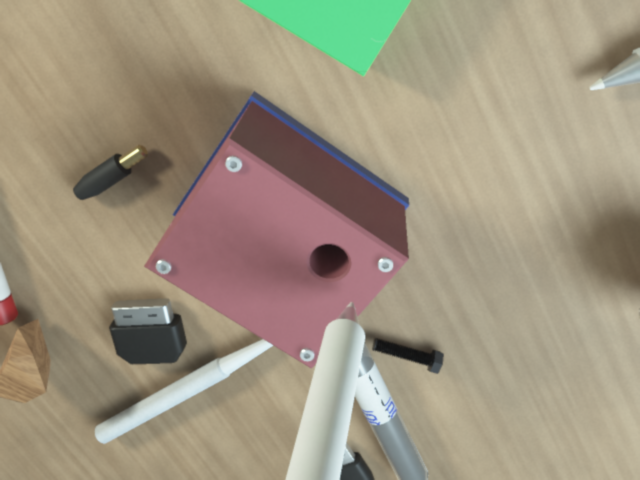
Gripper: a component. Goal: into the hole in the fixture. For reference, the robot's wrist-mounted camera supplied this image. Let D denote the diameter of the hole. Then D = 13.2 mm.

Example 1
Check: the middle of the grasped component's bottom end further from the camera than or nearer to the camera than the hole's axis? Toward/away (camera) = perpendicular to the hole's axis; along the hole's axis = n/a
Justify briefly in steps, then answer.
Leading end at [351, 303], hole at [328, 262]
Gap along the axis ≈ 6.2 mm
Pushed straight in, it lands at [352, 293]
Its miss has a component of 28.4 px further from the camera
Scale that way ≈ 2.59 px/mm
Offset = 28.4 / 2.59 = 11.0 mm
Final answer: further
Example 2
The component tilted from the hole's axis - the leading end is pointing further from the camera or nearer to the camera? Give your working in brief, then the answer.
If it were straight, the component would be seen about 32° from end-on
It's seen about 35° from end-on
Its tail end leans 35 - 32 = 3° further from the camera, so its leading end points nearer to the camera
Final answer: nearer
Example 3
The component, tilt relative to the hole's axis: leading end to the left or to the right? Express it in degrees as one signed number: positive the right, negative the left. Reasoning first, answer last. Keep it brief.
Leading end at [351, 303]
50 mm back along its center line: [328, 409]
If it were straight, that would be at [344, 403]
The difference has a component of 15.8 px to the left
At about 3.75 px/mm, that's 15.8 / 3.75 = 4.2 mm
Its tail end leans asin(4.2 / 50) = 5° that way, so its leading end points to the right
Final answer: 5
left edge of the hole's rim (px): [309, 260]
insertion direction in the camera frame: [0.08, -0.45, 0.89]
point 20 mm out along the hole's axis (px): [324, 294]
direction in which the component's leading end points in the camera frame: [0.17, -0.49, 0.86]
